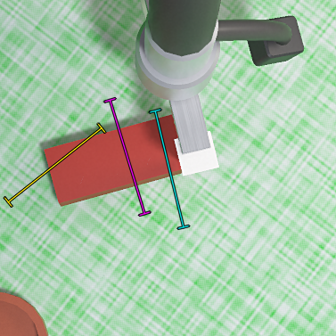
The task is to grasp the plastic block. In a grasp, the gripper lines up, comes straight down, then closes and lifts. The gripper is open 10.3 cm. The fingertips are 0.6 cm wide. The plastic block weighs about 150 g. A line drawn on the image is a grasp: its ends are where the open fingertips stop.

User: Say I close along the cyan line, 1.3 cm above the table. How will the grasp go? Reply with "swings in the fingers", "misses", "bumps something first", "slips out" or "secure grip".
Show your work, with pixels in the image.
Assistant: Open fingertips: (155, 110) and (183, 227)
Way in: clear.
The fingers overlap it by 1.5 cm from their tips.
Width at the pads: 4.7 cm
Once gripped, the pads press on it about 5° from head-on.
Weight: about 150 g
Center of mass: (123, 158), 3.6 cm horizontally from the middle of where it's gripped
The pads can hold that.
Answer: secure grip
